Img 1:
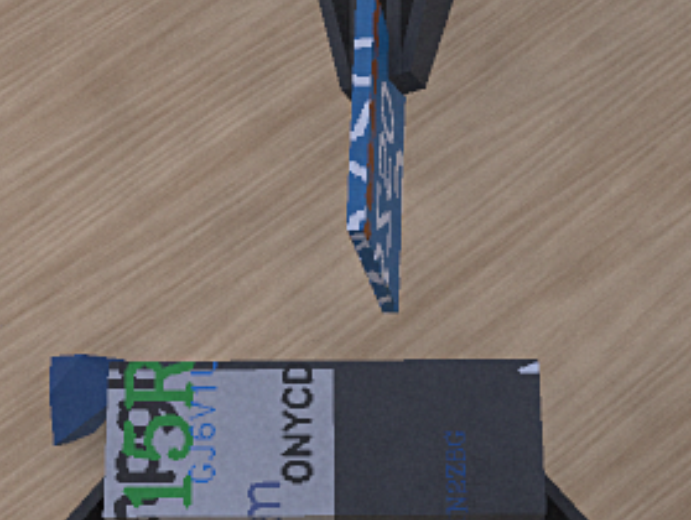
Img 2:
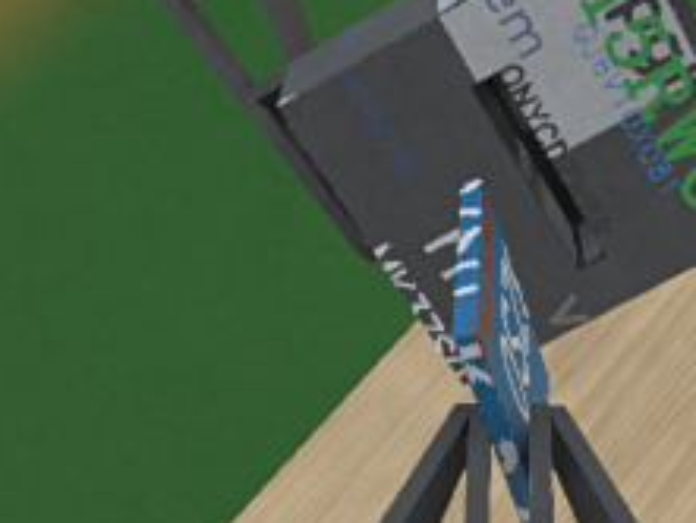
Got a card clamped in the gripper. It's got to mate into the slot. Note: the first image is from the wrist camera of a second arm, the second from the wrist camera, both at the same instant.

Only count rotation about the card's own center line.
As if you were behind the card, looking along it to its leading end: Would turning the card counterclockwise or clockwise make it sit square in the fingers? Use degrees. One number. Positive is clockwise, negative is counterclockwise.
17

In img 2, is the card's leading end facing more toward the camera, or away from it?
away

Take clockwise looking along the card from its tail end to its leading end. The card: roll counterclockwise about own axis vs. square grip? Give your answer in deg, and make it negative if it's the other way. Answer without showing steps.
17
